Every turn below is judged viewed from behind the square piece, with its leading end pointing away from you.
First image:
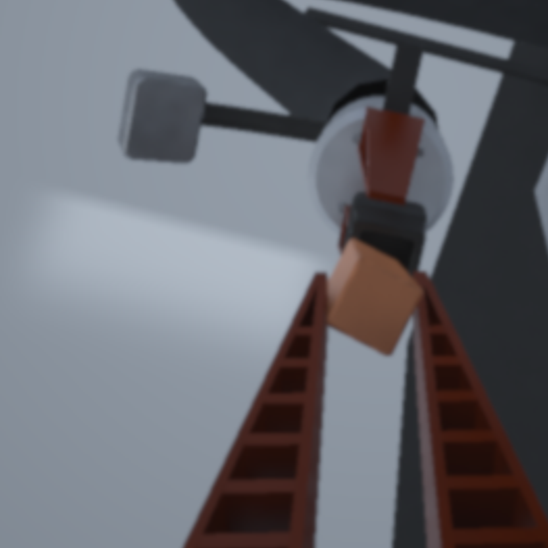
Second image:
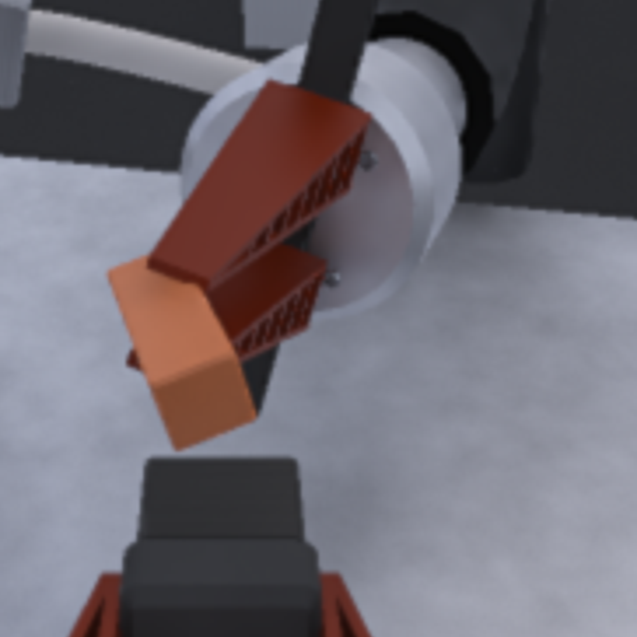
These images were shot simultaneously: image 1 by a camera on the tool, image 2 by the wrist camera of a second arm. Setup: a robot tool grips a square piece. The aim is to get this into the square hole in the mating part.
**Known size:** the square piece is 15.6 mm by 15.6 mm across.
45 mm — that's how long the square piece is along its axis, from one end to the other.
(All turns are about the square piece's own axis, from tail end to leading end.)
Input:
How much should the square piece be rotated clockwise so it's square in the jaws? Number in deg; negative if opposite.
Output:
-28.0
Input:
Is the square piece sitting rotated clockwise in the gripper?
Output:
yes
